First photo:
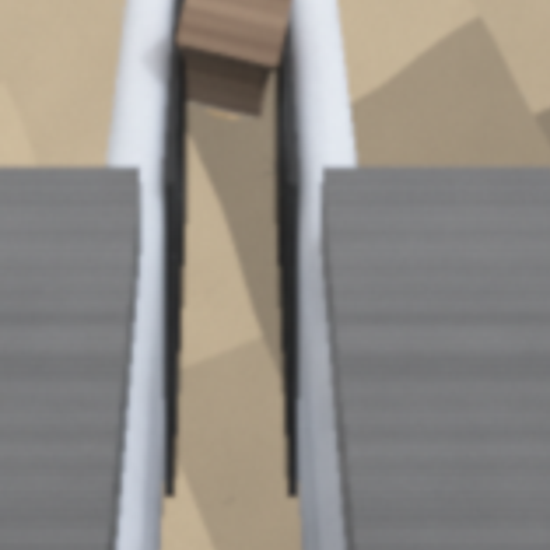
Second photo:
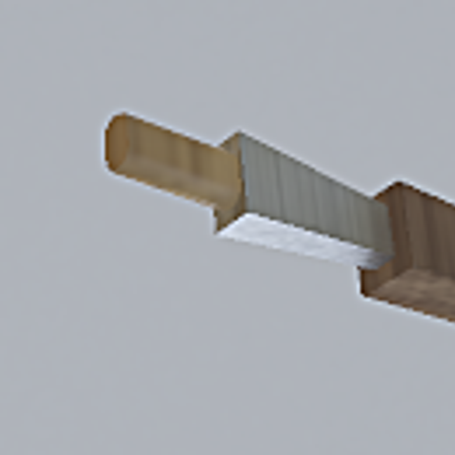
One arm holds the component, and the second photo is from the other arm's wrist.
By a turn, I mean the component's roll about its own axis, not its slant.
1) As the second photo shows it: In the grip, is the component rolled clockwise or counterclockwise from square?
counterclockwise
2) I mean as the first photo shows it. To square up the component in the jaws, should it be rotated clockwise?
no
